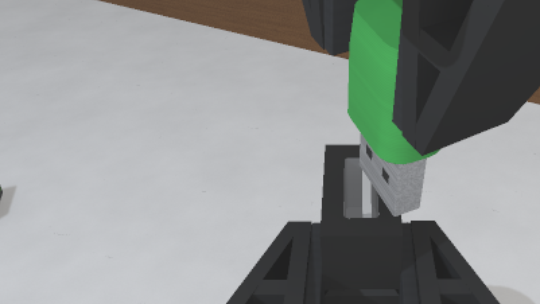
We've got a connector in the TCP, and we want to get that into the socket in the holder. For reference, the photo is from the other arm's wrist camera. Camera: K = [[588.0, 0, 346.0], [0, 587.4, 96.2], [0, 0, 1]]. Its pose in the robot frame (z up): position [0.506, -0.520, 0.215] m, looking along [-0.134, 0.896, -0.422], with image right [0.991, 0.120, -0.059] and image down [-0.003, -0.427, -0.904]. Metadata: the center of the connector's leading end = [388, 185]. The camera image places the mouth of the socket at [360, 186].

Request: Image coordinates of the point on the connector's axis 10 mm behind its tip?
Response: [392, 138]
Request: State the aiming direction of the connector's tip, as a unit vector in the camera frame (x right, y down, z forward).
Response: [-0.02, 0.78, 0.62]
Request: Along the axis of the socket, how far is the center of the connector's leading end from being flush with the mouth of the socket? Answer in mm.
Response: 0.4 mm
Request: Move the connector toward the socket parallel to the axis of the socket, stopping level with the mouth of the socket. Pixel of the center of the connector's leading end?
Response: [388, 187]
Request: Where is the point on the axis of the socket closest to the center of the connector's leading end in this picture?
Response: [360, 184]
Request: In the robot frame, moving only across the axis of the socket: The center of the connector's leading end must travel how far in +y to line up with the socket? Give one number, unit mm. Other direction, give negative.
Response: -0.2
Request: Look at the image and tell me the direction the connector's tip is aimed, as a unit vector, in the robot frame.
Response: [-0.10, 0.22, -0.97]
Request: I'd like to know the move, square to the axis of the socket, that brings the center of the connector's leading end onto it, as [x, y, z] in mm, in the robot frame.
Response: [-4.2, -0.2, 0.2]
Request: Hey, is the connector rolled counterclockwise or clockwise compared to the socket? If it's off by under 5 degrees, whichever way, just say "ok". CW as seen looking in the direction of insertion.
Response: counterclockwise
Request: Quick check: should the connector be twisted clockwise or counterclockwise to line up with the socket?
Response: clockwise
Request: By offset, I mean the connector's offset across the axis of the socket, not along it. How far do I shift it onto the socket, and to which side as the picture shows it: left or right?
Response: 4.3 mm to the left
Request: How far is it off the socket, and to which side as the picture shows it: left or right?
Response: 4.3 mm to the right
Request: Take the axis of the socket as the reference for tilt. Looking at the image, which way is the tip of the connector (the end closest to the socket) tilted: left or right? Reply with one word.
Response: left
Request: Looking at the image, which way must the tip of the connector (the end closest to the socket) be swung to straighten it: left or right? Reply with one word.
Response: right
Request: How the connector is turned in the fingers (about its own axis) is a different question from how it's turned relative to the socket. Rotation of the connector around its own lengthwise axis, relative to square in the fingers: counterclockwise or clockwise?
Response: clockwise
